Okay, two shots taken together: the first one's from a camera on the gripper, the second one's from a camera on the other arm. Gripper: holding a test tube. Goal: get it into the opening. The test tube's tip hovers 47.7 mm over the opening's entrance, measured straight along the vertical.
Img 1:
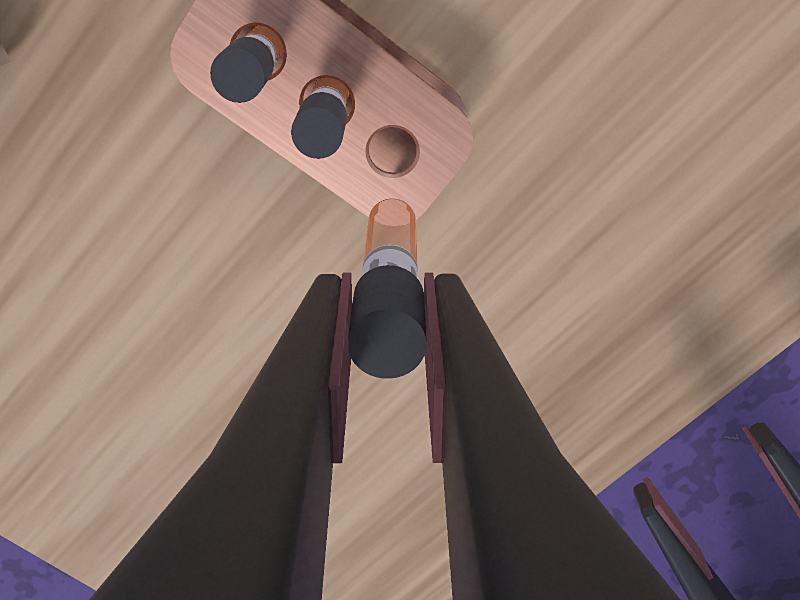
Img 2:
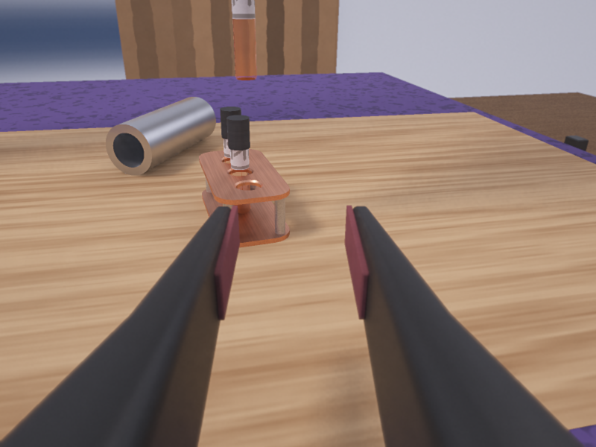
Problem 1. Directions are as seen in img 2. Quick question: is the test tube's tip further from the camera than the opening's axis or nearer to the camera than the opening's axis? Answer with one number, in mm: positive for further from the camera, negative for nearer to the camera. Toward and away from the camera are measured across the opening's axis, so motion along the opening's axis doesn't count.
0
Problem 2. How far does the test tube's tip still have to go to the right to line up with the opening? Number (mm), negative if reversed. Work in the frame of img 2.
-1
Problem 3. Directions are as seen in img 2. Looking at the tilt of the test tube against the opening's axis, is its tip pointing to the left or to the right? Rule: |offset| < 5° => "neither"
neither
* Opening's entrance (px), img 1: (392, 151)
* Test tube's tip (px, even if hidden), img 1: (392, 219)
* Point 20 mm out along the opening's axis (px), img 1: (392, 177)
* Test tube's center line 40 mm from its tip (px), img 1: (388, 317)
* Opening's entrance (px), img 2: (248, 185)
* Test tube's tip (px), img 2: (246, 78)
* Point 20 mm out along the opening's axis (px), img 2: (247, 143)
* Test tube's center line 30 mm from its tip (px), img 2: (243, 0)
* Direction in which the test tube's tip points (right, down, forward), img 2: [-0.01, 0.90, 0.43]
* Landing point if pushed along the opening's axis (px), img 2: (249, 184)
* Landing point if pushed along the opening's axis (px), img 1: (393, 148)
